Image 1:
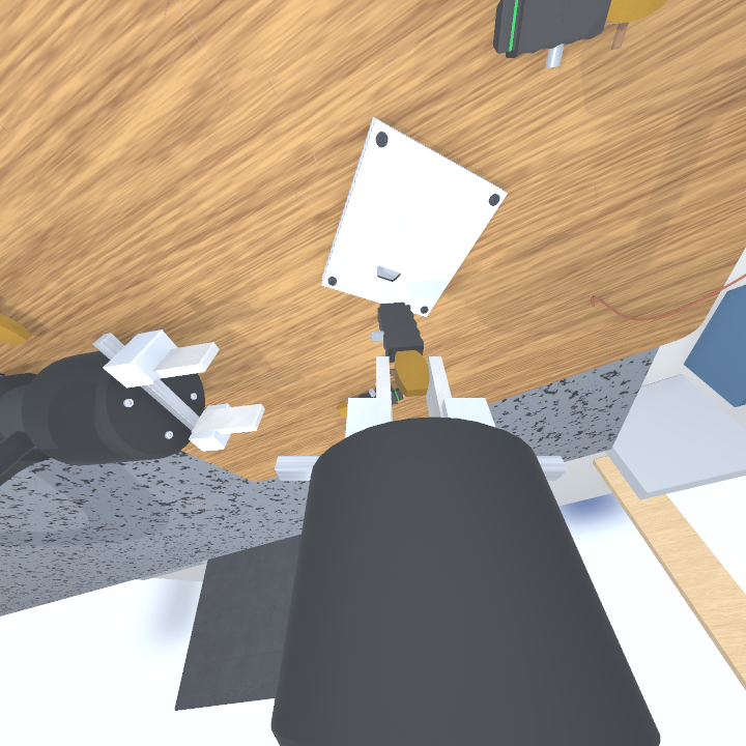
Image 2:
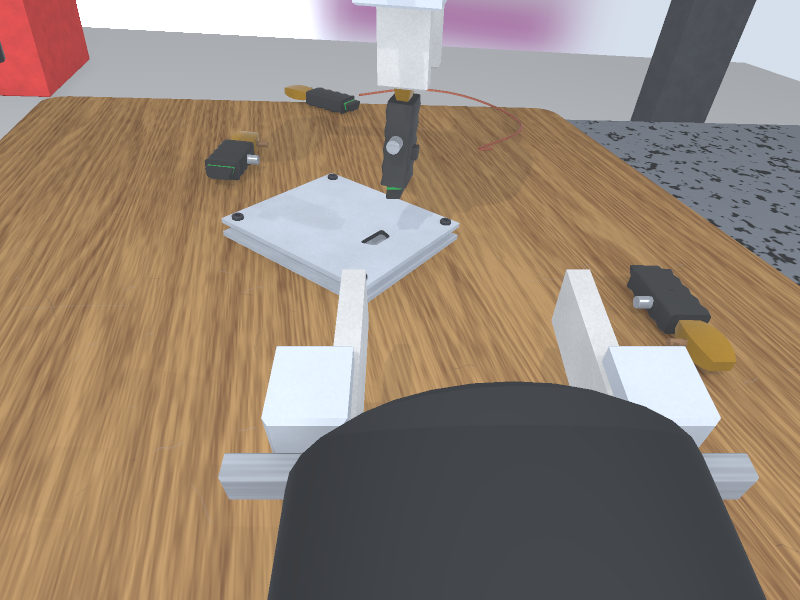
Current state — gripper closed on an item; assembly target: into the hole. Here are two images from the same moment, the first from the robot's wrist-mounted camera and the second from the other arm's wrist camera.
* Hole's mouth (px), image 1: x=387, y=274
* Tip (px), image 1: x=391, y=306
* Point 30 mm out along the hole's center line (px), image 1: x=395, y=300
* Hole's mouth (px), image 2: x=377, y=238
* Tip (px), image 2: x=395, y=193
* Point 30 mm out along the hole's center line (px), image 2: x=381, y=180
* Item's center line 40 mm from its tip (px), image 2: x=404, y=103
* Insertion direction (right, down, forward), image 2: [-0.09, 0.80, 0.59]
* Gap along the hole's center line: 26 mm
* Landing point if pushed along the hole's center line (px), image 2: x=391, y=242
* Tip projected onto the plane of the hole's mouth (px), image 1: x=385, y=284

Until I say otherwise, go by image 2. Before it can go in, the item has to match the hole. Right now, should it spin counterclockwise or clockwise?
clockwise

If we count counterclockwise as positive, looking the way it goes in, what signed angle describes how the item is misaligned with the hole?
23.1°

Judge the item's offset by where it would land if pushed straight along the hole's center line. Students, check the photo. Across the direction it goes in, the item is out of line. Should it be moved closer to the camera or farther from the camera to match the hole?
Farther

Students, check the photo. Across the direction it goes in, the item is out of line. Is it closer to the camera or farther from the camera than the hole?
Closer
